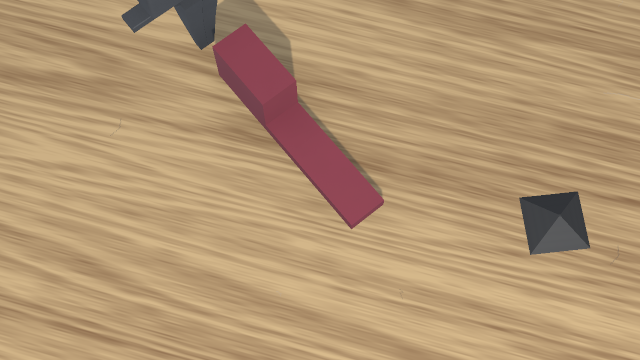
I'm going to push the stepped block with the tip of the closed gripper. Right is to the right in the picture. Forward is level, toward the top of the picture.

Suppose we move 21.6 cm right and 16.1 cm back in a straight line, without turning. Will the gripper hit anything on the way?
Yes.
